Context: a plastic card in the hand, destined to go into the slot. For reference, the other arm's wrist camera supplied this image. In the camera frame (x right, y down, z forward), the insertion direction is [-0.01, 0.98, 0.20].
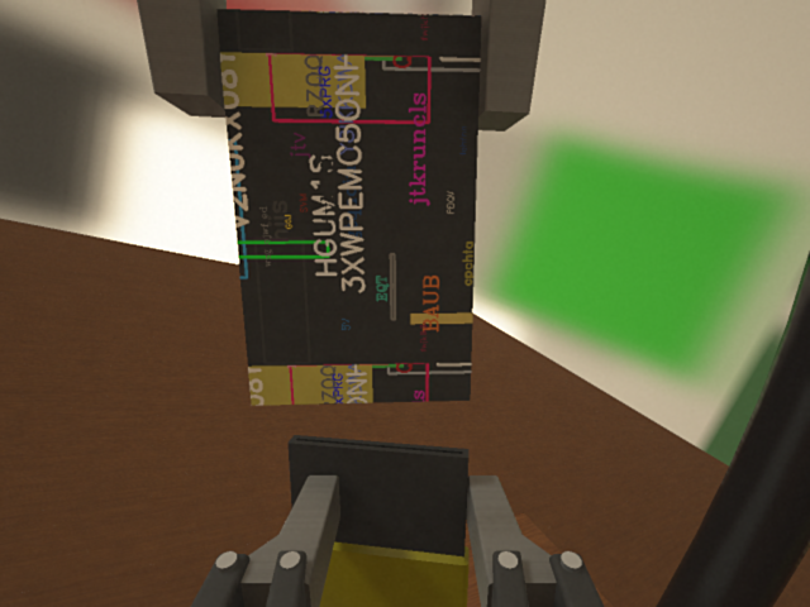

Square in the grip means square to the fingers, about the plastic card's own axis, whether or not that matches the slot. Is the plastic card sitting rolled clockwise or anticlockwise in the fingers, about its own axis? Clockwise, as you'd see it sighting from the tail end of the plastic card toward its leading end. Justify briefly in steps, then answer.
Across its leading end, its midline runs from [257, 405] to [464, 400]
Square in the fingers, that would run from [255, 408] to [463, 397]
So it's rolled about 4° clockwise
Answer: Clockwise
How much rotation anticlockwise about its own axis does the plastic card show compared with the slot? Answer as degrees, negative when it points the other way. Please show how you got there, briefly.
Across its leading end, its midline runs from [257, 405] to [464, 400]
Matched to the slot, that would run from [265, 397] to [466, 408]
So it's rolled about 11° anticlockwise
Answer: +11
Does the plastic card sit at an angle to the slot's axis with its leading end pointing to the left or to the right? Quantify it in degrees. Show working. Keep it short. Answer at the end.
Leading end at [362, 402]
50 mm back along its center line: [356, 194]
If it were straight, that would be at [358, 194]
The difference has a component of 2.5 px to the left
At about 4.51 px/mm, that's 2.5 / 4.51 = 0.6 mm
Its tail end leans asin(0.6 / 50) = 1° that way, so its leading end points to the right
Answer: 1° right
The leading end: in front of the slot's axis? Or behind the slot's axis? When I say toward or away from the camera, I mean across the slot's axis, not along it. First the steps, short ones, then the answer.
Leading end at [362, 402], slot at [377, 445]
Gap along the axis ≈ 25.8 mm
Pushed straight in, it lands at [364, 494]
Its miss has a component of 47.1 px toward the viewer
Scale that way ≈ 2.01 px/mm
Offset = 47.1 / 2.01 = 23.4 mm
Answer: In front
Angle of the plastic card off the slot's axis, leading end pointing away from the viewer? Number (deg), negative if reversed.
0
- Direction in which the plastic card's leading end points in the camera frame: [0.00, 0.98, 0.20]
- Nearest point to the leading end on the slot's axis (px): [376, 369]
